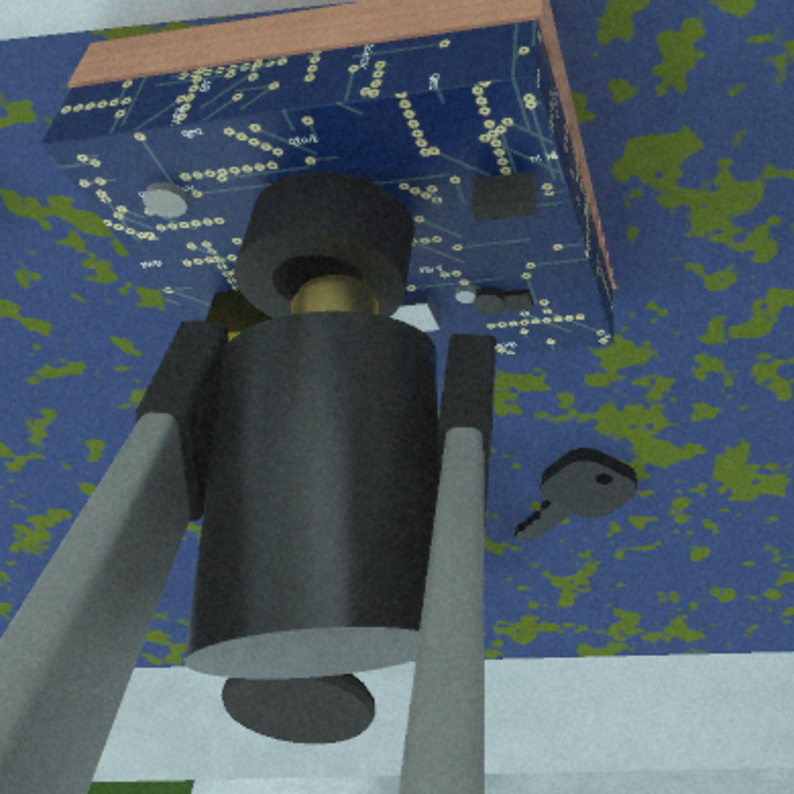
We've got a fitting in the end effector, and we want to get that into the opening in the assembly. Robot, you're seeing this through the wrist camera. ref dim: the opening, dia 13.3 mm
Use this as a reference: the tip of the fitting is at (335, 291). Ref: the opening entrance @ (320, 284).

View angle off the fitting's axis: 62.8 degrees
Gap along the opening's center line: 2.1 mm
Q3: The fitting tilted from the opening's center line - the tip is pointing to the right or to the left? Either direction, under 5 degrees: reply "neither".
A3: Left
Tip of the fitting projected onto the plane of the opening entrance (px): (338, 280)
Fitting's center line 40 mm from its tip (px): (320, 583)
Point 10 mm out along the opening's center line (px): (306, 341)
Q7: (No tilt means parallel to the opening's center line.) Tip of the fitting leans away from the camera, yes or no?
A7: No
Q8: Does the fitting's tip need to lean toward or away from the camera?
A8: It needs to lean away from the camera.
